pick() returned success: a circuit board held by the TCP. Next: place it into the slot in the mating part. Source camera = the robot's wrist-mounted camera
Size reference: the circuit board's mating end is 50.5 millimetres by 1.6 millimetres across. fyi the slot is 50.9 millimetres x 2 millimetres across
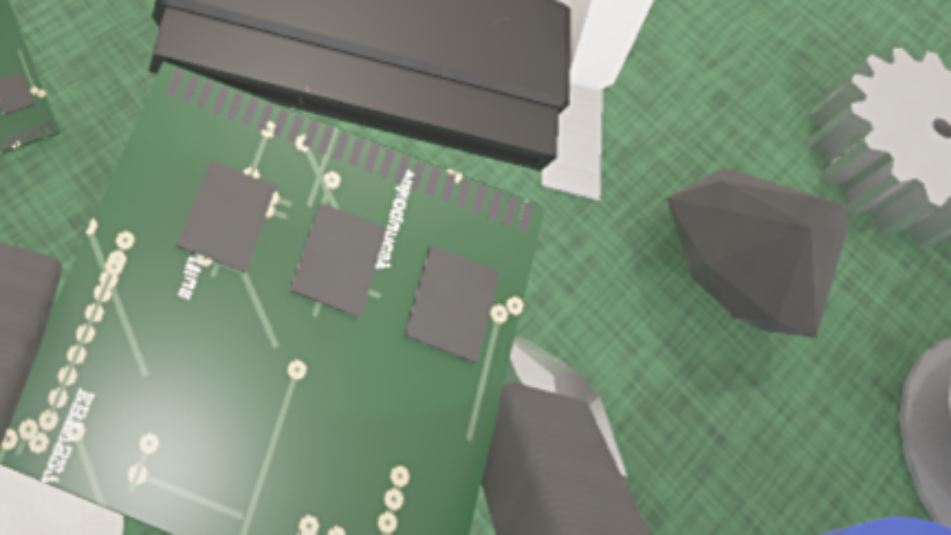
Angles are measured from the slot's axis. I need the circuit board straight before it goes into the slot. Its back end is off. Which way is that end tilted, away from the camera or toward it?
Away from the camera.
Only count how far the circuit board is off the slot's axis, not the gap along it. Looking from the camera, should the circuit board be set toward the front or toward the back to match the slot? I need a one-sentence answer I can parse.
It should be set toward the back.
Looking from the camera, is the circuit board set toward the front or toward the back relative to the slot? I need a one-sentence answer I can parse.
It is set toward the front.
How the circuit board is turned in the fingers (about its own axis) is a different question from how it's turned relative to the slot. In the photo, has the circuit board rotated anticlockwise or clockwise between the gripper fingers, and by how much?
It has rotated 5° anticlockwise between the fingers.
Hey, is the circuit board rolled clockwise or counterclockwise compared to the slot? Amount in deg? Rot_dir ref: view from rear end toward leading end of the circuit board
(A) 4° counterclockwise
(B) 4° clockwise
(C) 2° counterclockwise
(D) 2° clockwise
A
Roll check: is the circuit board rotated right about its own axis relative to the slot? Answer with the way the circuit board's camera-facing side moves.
no
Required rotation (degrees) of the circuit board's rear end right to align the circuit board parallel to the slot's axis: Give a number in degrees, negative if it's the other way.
10
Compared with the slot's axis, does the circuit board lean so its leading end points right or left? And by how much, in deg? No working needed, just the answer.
10° right
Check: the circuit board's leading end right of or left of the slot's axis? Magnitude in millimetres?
0.0 mm
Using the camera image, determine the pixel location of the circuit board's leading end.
[351, 134]
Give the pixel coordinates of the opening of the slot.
[353, 114]
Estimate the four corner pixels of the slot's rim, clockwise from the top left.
[165, 62], [540, 158], [533, 163], [163, 69]
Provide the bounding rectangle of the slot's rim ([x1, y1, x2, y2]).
[163, 62, 540, 163]
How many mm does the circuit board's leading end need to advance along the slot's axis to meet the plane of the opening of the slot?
4.3 mm
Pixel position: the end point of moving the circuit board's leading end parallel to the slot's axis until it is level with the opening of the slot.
[355, 104]
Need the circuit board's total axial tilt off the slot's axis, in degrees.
11
